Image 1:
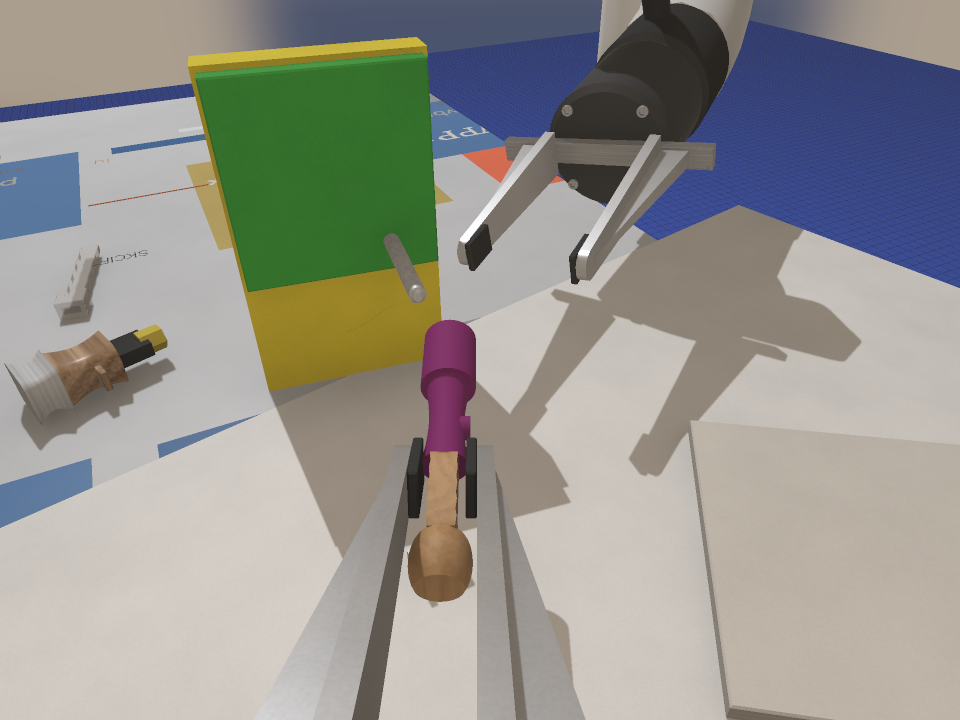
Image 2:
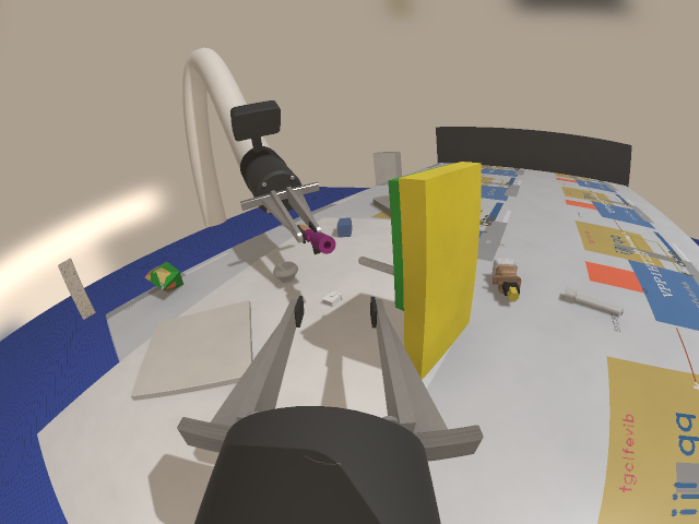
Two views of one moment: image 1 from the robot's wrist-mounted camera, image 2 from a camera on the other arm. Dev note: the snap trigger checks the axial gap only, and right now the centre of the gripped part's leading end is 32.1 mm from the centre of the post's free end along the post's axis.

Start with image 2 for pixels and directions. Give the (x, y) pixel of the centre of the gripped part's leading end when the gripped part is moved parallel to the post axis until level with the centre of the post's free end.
[357, 254]
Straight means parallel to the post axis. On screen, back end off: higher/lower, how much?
Higher, 6°
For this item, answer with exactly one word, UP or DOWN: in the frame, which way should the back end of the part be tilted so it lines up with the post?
DOWN
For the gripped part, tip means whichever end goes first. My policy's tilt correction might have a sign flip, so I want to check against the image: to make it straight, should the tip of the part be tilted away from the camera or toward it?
The tip should be tilted away from the camera.
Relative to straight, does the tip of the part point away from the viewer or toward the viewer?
toward
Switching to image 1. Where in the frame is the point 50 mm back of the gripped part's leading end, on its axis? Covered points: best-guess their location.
[443, 483]
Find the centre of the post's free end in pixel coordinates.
[418, 297]
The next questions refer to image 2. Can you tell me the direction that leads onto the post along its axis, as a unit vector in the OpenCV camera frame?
[0.70, 0.24, -0.67]
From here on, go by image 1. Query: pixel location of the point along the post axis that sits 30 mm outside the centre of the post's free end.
[444, 349]
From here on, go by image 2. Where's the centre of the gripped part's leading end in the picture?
[327, 245]
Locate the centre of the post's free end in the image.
[359, 259]
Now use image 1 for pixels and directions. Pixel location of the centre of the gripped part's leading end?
[450, 339]
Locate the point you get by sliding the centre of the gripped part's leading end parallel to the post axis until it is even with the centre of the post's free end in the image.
[422, 283]
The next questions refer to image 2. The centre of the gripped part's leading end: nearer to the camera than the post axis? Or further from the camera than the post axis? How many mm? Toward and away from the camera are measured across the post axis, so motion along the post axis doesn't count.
Nearer, 4 mm
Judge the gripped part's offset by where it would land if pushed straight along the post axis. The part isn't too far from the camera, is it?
No, it isn't.
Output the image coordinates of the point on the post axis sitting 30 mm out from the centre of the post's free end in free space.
[331, 250]
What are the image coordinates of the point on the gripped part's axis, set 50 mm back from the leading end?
[307, 234]
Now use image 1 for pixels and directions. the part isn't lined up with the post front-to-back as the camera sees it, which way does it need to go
back, away from the camera
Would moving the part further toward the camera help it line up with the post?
No
